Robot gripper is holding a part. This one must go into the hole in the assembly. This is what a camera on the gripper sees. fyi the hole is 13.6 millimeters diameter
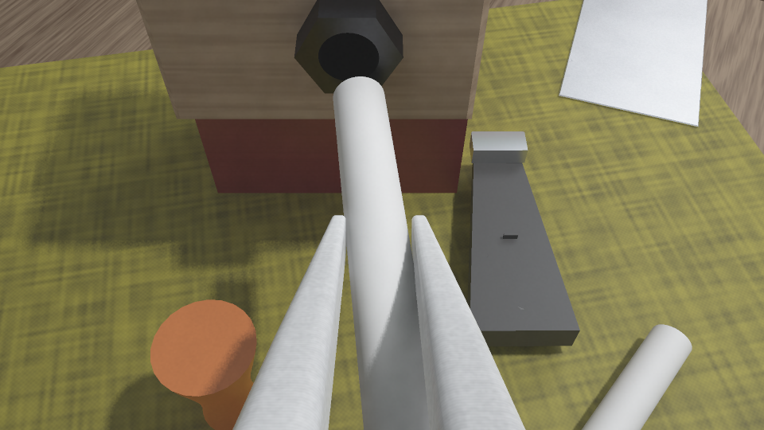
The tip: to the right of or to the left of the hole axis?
Right

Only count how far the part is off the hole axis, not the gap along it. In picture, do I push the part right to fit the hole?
No

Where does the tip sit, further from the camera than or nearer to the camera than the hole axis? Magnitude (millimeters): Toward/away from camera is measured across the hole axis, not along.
8 mm further

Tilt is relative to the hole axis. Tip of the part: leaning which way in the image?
Left

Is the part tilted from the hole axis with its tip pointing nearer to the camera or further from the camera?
Further
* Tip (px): (358,97)
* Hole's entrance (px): (348,57)
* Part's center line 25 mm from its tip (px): (369,175)
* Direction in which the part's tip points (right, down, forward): [-0.10, -0.76, 0.64]
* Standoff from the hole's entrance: 4 mm
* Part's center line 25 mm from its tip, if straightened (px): (356,181)
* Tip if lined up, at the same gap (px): (348,70)
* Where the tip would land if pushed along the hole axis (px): (359,84)
